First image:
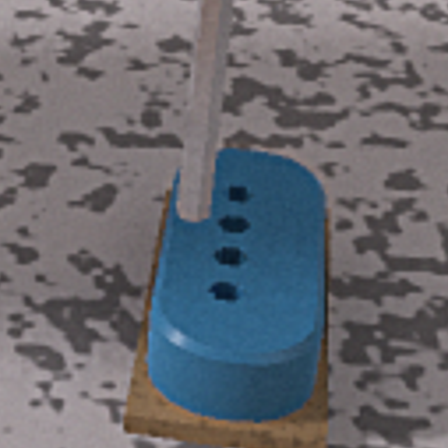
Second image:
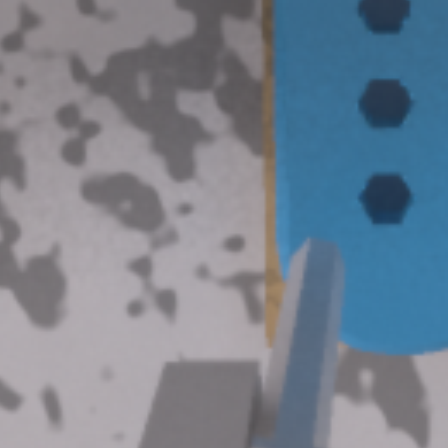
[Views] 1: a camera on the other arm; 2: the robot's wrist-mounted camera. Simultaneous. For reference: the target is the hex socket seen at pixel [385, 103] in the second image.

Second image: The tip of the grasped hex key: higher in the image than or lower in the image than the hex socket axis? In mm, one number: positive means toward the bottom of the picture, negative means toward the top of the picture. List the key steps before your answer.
Leading end at [318, 263], hex socket at [385, 103]
Gap along the axis ≈ 13.6 mm
Pushed straight in, it lands at [325, 229]
Its miss has a component of 125.4 px toward the bottom of the picture
Scale that way ≈ 11.25 px/mm
Offset = 125.4 / 11.25 = 11.1 mm
Answer: 11.1
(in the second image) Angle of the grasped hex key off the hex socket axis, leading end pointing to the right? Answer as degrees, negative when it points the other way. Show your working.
Leading end at [318, 263]
50 mm back along its center line: [291, 441]
If it were straight, that would be at [280, 447]
The difference has a component of 10.9 px to the right
At about 16.75 px/mm, that's 10.9 / 16.75 = 0.7 mm
Its back end leans asin(0.7 / 50) = 1° that way, so its leading end points to the left
Answer: -1
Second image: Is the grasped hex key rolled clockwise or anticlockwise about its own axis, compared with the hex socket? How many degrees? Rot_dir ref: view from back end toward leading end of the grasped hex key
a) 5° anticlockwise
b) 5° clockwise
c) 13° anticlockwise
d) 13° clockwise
d
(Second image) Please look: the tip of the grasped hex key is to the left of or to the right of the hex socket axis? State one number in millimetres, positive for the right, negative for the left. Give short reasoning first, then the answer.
Leading end at [318, 263], hex socket at [385, 103]
Gap along the axis ≈ 13.6 mm
Pushed straight in, it lands at [325, 229]
Its miss has a component of 60.0 px to the left
Scale that way ≈ 11.2 px/mm
Offset = 60.0 / 11.2 = 5.4 mm
Answer: -5.4
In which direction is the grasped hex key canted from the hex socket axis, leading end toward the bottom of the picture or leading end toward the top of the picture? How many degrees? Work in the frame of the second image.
0°
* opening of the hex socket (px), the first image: [230, 256]
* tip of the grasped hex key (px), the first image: [192, 214]
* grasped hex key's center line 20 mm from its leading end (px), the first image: [206, 83]
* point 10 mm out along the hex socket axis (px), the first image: [236, 197]
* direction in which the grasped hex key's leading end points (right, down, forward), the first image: [-0.03, 0.88, 0.47]
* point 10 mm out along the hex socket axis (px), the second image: [384, 121]
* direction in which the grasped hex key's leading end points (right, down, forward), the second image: [-0.04, 0.04, 1.00]
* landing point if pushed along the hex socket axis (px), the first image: [185, 296]
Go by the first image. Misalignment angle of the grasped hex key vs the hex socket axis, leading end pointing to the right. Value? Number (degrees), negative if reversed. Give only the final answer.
-1
